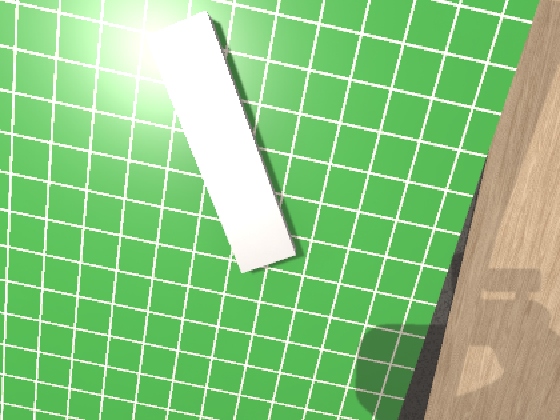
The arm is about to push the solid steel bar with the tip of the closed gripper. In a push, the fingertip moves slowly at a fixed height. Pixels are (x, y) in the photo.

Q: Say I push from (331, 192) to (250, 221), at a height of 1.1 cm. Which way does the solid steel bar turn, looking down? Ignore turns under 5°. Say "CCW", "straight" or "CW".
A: CW
